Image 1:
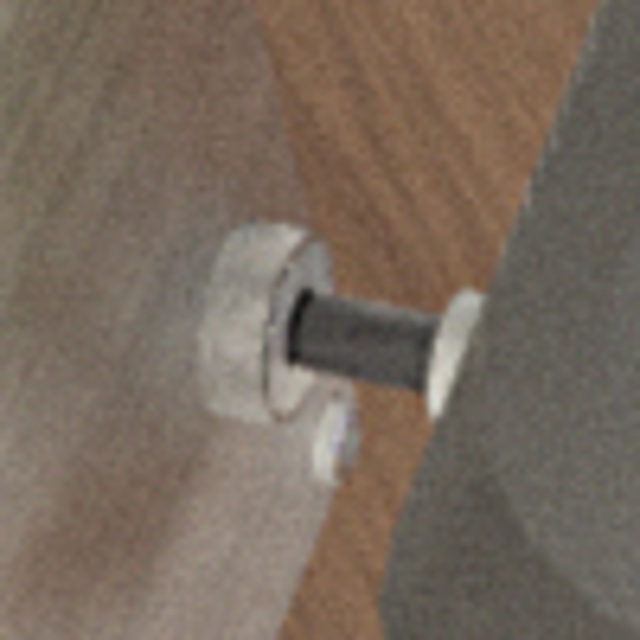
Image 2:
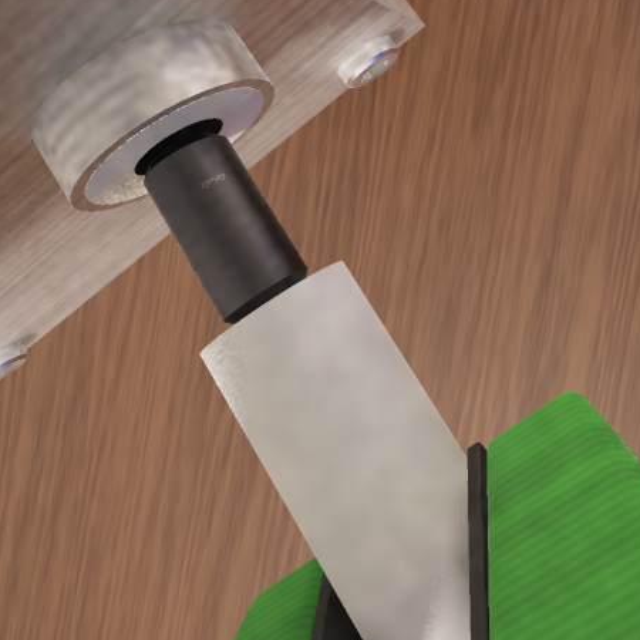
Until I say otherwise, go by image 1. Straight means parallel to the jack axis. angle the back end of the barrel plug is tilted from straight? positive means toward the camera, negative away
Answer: +2°
